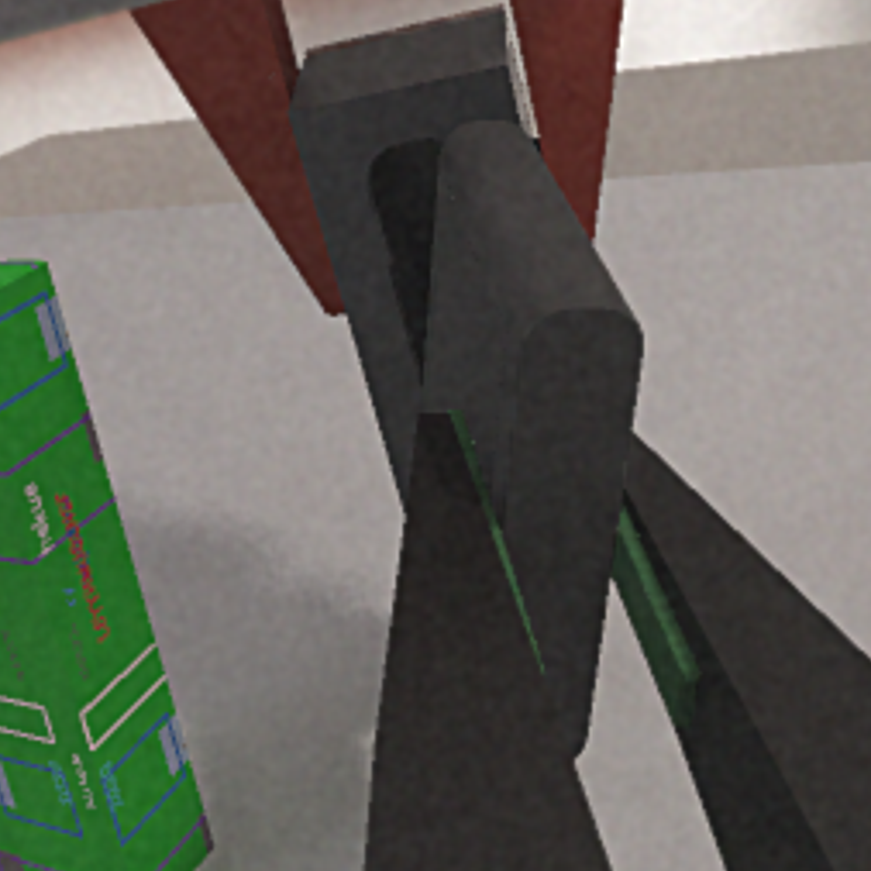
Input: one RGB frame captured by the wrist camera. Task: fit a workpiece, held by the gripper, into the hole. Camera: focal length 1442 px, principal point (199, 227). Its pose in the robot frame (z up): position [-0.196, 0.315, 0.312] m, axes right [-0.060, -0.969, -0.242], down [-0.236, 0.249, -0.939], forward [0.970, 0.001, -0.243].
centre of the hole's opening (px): (459, 339)
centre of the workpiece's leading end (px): (471, 324)
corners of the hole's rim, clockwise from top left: (361, 155), (459, 134), (549, 506), (460, 518)
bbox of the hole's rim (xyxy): [361, 134, 549, 518]
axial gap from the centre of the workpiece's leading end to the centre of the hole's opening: 1.8 mm
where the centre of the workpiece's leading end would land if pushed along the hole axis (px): (471, 316)
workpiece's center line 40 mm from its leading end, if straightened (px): (472, 532)
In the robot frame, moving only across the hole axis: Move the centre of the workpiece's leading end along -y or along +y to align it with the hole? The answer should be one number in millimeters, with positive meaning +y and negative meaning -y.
1.8
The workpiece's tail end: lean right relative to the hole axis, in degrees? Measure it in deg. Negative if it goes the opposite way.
10
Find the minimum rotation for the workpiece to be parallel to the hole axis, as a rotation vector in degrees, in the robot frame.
[2, 0, -10]
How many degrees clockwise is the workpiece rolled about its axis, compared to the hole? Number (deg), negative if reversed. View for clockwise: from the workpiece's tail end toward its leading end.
17
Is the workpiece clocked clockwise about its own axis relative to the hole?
yes
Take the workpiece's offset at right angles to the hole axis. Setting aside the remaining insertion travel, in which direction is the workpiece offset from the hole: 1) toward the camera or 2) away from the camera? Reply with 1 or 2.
1
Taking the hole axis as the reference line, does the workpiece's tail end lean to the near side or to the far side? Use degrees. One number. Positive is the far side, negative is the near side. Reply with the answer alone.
-1
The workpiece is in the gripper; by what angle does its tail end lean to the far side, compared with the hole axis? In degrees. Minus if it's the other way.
-1
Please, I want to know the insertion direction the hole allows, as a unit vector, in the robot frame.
[0.95, -0.27, 0.16]
